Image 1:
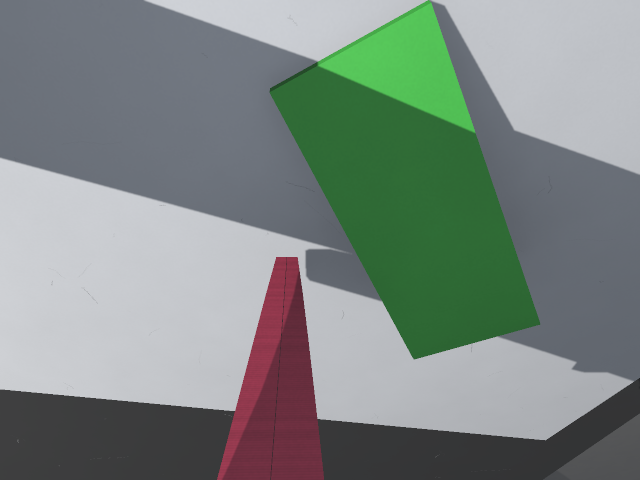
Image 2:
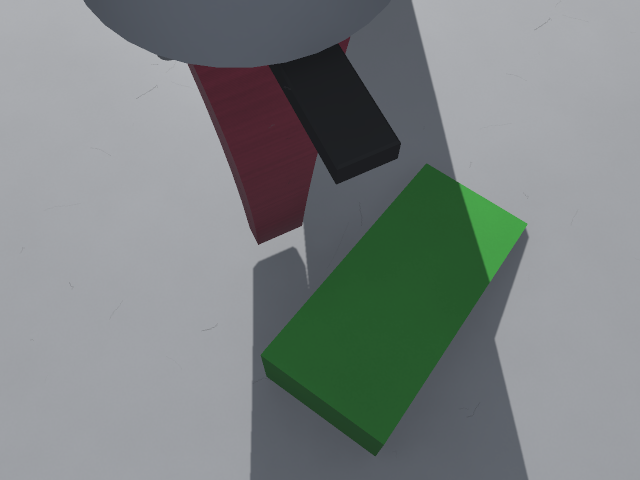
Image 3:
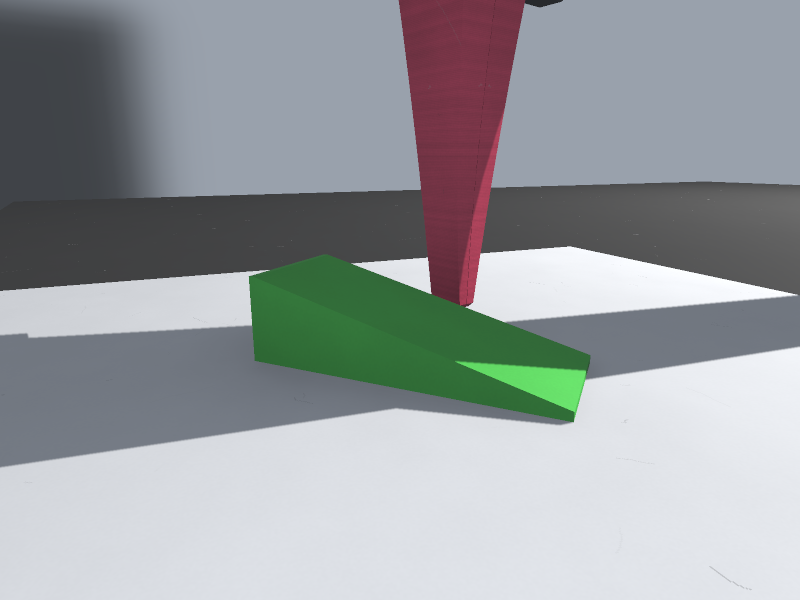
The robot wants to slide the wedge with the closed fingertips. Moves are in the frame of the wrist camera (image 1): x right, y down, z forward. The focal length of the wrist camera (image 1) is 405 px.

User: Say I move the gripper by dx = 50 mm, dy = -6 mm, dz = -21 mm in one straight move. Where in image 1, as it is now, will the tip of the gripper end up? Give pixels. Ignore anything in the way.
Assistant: (436, 257)

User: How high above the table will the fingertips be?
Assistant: 19 mm

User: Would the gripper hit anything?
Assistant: Yes
